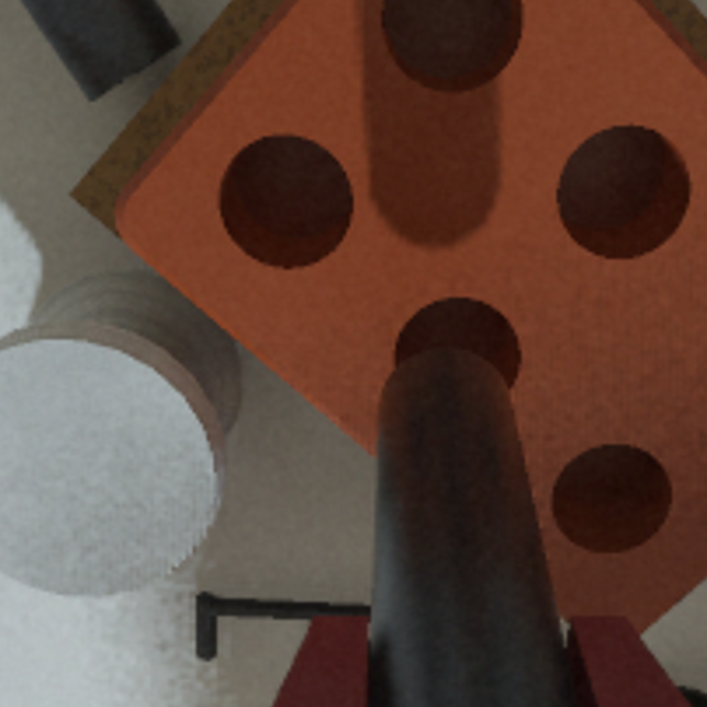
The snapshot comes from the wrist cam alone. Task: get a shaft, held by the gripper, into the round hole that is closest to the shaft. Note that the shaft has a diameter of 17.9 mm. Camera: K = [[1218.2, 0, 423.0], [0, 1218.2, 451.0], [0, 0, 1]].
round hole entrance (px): (457, 359)
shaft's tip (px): (445, 410)
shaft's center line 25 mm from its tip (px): (452, 496)
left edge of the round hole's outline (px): (394, 366)
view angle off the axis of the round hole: 18.6°
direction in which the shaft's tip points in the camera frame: [-0.02, -0.42, 0.91]
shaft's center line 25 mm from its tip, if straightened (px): (452, 487)

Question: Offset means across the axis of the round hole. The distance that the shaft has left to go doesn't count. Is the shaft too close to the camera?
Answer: No.

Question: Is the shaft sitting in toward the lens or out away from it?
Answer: out

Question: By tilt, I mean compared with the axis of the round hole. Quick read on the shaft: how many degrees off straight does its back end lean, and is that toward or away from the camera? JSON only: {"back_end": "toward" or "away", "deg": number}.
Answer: {"back_end": "away", "deg": 2.4}

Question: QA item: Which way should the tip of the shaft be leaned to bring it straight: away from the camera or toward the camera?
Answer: The tip should be leaned 2.4° away from the camera.

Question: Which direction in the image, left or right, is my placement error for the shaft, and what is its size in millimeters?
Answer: Left, 2.6 mm

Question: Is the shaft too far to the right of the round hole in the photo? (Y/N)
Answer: N
